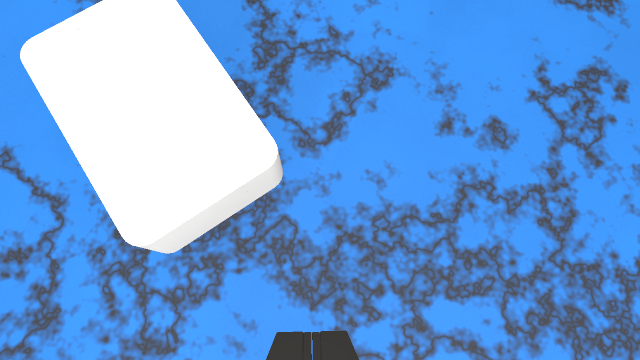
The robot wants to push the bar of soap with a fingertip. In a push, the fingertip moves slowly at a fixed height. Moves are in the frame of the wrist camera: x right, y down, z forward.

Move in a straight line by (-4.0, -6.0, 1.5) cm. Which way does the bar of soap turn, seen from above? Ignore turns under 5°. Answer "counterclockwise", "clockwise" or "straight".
straight

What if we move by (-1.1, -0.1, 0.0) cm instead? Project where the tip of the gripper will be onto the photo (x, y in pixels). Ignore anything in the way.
(275, 353)
